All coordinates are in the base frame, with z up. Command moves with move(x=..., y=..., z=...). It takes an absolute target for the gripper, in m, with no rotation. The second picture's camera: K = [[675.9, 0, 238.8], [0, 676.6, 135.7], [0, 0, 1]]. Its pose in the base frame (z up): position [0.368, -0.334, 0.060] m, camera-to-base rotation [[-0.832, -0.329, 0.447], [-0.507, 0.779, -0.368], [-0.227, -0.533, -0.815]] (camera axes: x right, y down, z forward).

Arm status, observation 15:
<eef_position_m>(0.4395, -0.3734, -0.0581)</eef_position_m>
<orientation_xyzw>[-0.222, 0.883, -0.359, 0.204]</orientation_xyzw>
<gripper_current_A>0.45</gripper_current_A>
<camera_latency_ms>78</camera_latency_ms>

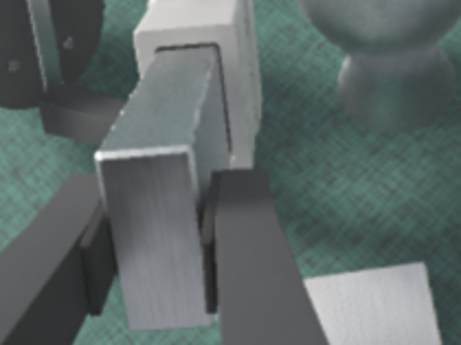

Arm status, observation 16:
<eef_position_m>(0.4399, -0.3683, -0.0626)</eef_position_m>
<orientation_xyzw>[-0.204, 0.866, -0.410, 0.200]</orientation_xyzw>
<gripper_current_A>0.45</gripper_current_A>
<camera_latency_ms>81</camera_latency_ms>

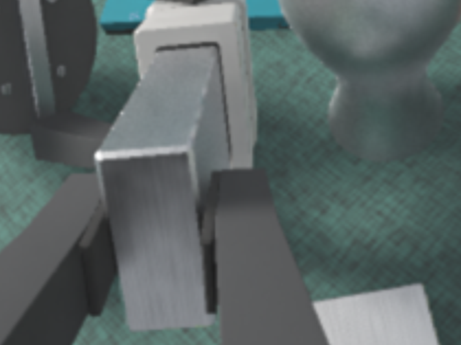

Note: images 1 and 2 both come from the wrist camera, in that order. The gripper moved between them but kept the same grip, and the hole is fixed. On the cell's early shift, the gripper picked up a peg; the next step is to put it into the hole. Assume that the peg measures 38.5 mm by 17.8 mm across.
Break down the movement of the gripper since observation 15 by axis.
(0.0004, 0.0051, -0.0045)
